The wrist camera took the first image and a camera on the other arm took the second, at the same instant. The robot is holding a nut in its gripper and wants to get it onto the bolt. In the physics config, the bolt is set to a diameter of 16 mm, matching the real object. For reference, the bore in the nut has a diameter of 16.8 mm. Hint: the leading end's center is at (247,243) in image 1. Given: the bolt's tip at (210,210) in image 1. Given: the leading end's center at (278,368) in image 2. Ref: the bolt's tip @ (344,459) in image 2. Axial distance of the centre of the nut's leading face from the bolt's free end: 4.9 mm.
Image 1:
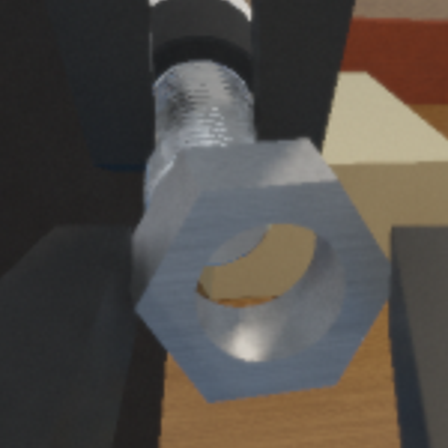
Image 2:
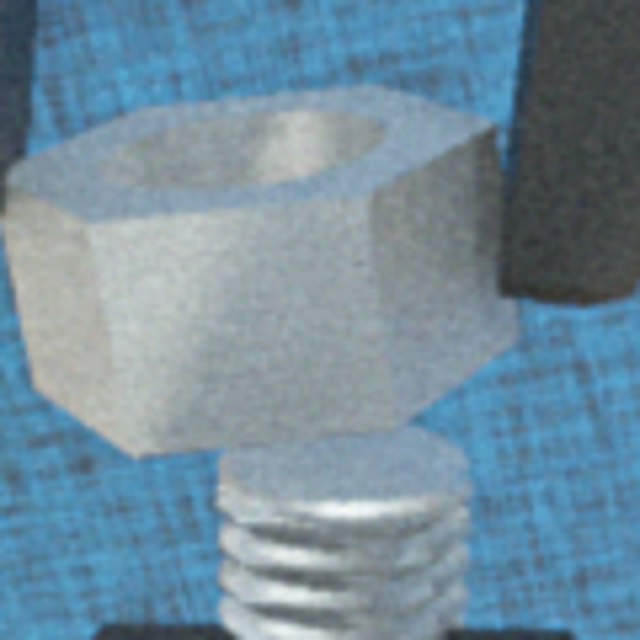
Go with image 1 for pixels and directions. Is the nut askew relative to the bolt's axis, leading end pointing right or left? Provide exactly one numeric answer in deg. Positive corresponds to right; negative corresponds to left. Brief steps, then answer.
Leading end at (247,243)
10 mm back along its center line: (265,279)
If it were straight, that would be at (253,281)
The difference has a component of 12.1 px right
At about 8.99 px/mm, that's 12.1 / 8.99 = 1.3 mm
Its back end leans asin(1.3 / 10) = 7° that way, so its leading end points left
So: -7
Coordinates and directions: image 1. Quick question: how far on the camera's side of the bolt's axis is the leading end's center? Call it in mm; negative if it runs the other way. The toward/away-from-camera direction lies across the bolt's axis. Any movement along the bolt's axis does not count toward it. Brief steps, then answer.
Image 1: leading end at (247,243), bolt at (210,210)
Image 2: leading end at (278,368), bolt at (344,459)
Let g be the gap along the axis, d the offset away from image 1's camera, and s the offset to the right in image 1
s ≈ 3.8 mm
In image 1 it looks 4.3 mm out along the axis: 0.4 g + 0.92 d - 0.03 s = 4.3
In image 2 it looks 5.5 mm out along the axis: 0.93 g + 0.37 d - 0.02 s = 5.5
Solving: g = 4.9 mm, d = 2.6 mm
So: -2.6
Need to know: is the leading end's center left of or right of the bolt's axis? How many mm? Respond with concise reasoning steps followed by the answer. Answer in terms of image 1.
Leading end at (247,243), bolt at (210,210)
Gap along the axis ≈ 4.9 mm
Pushed straight on, it lands at (244,227)
Its miss has a component of 31.6 px right
Scale that way ≈ 8.3 px/mm
Offset = 31.6 / 8.3 = 3.8 mm
So: 3.8 mm right
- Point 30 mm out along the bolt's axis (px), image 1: (222,329)
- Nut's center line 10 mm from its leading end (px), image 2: (253,208)
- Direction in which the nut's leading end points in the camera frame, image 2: [0.09, 0.89, 0.45]
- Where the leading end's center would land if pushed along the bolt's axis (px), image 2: (279,443)
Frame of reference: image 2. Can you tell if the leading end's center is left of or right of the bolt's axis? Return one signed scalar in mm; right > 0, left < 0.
-3.9
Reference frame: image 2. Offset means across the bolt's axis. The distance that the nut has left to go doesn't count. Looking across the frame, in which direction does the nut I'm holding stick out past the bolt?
To the left.
